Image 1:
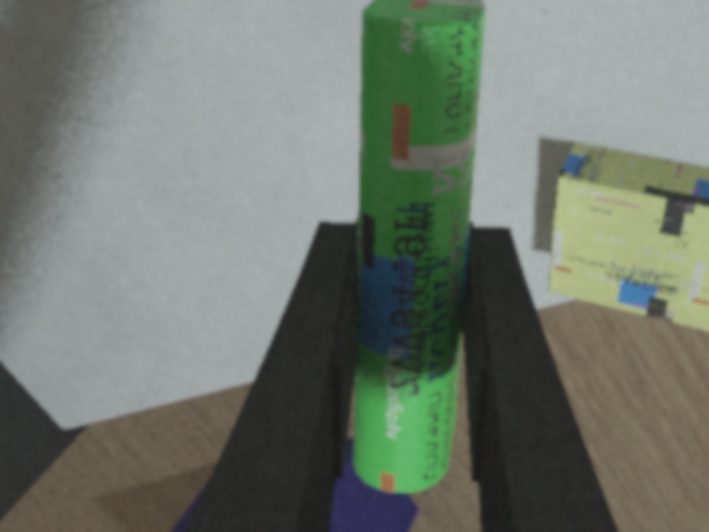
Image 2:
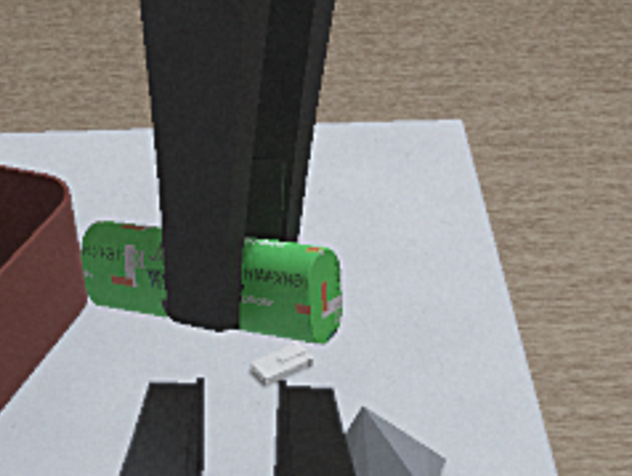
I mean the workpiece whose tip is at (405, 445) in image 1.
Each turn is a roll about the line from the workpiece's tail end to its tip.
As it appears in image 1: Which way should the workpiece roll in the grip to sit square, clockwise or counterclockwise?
counterclockwise
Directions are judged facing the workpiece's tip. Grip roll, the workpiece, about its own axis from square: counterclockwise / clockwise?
counterclockwise
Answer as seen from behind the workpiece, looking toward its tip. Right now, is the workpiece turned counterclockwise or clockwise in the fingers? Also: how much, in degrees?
clockwise, 8 deg
